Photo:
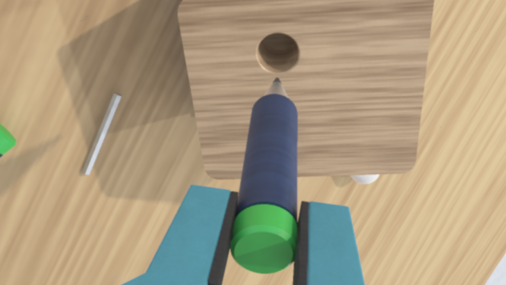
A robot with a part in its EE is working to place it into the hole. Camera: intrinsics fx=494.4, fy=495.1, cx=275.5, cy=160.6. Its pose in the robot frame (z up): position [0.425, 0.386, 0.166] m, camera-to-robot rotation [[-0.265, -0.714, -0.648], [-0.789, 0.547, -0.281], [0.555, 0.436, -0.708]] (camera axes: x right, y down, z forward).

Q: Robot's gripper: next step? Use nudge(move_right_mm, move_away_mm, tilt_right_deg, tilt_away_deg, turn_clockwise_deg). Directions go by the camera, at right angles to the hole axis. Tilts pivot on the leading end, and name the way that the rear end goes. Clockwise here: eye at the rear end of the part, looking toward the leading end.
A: nudge(-0.4, 0.0, 0, 0, 0)

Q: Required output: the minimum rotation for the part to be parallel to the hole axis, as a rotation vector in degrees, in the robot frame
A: [0, 0, 0]

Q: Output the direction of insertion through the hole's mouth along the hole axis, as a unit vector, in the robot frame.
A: [-0.14, -0.57, -0.81]

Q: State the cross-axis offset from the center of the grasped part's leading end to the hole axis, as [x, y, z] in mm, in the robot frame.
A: [0.1, 0.3, -0.3]
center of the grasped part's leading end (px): (277, 79)
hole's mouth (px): (278, 53)
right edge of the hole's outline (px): (298, 55)
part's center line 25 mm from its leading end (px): (274, 113)
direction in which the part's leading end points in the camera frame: [0.04, -0.57, 0.82]
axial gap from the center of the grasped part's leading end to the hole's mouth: 2.38 cm
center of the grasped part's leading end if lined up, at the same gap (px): (276, 79)
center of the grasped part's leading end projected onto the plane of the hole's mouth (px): (279, 53)
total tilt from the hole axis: 0.4 degrees
